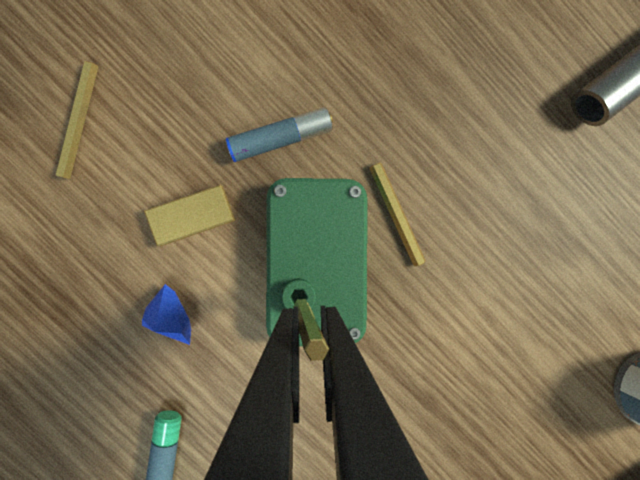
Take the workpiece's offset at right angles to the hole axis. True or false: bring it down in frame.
False
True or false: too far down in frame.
True
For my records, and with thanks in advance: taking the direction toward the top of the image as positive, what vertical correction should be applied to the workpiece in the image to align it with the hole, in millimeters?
+1.2 mm
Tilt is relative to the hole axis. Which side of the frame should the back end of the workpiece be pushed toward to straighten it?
Left
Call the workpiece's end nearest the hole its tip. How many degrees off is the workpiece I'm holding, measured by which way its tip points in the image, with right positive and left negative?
-2°
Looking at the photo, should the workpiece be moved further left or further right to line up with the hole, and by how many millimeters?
Further left, 0.6 mm
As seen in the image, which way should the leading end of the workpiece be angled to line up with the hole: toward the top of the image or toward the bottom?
bottom
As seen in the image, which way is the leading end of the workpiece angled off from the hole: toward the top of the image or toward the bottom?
top
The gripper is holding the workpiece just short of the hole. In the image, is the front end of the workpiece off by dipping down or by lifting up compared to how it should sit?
up
